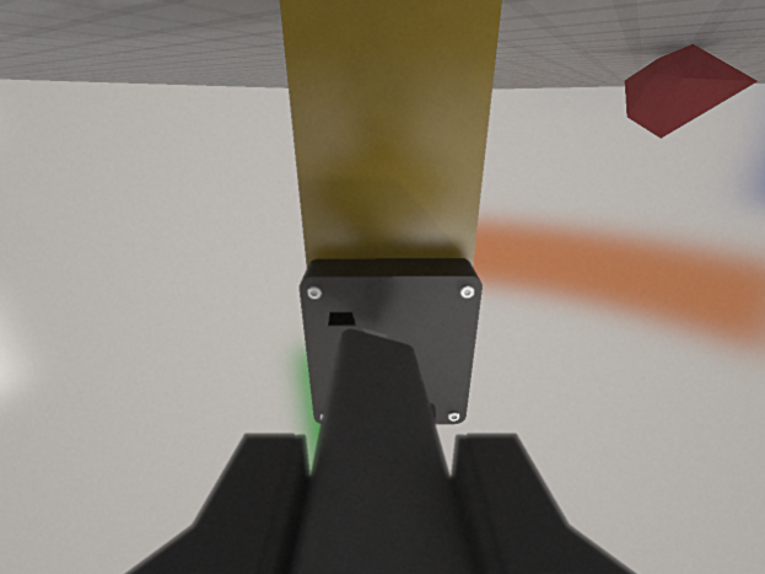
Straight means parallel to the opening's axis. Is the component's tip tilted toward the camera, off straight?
No.

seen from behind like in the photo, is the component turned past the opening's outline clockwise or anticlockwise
clockwise

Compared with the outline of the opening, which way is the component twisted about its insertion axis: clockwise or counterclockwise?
It's twisted clockwise.

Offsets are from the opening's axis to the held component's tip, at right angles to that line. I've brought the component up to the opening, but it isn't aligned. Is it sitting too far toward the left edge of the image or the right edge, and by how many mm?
The right edge, 12 mm

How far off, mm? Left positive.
-12 mm

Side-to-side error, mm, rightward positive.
12 mm

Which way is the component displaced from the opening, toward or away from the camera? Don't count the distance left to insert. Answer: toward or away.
away

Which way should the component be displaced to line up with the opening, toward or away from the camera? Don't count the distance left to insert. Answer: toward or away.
toward
